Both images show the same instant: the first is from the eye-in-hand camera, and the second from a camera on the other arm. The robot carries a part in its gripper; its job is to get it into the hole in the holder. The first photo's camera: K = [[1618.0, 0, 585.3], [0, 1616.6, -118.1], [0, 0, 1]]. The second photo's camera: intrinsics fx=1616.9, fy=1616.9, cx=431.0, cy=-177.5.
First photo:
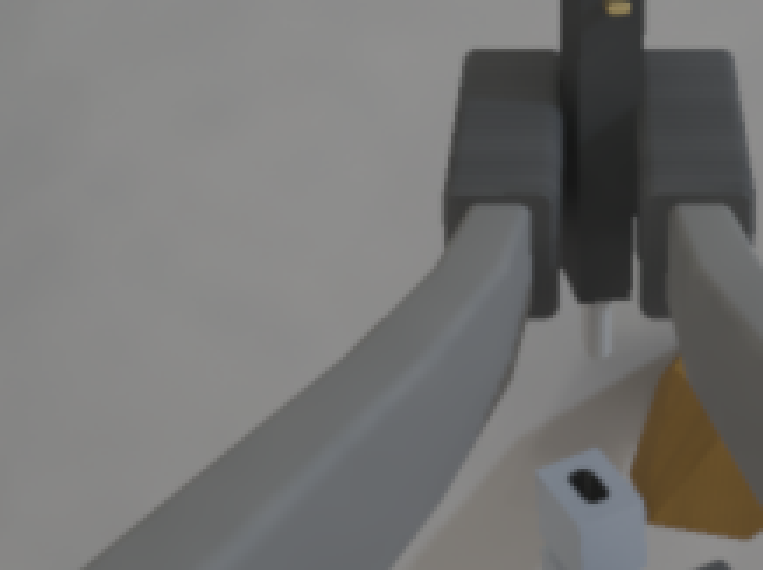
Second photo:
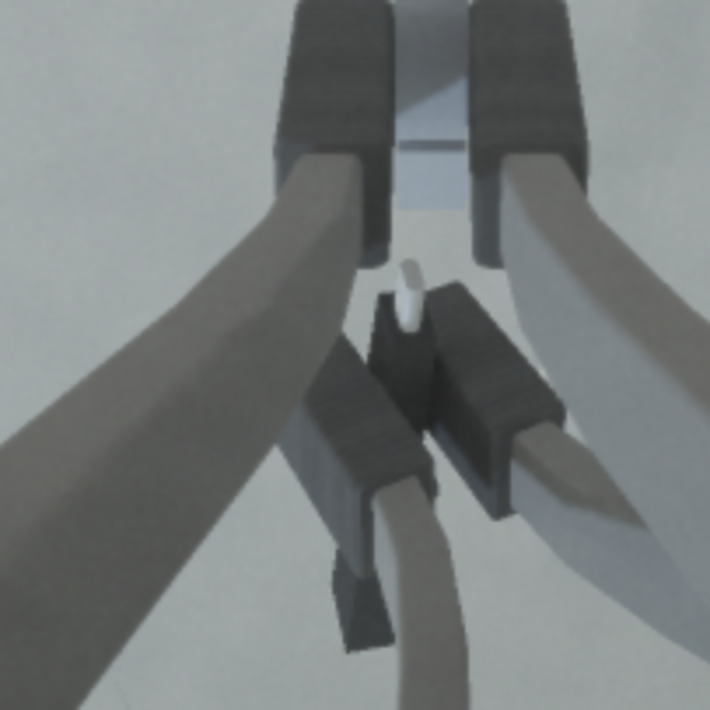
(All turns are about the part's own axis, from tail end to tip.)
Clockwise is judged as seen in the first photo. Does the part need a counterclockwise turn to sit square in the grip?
No

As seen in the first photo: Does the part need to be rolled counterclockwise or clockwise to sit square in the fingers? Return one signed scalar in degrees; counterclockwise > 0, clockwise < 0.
-14

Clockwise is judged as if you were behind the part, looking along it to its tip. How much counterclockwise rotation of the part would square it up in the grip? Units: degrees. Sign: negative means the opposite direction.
-14

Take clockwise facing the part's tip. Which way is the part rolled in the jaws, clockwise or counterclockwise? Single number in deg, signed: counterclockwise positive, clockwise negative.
-14
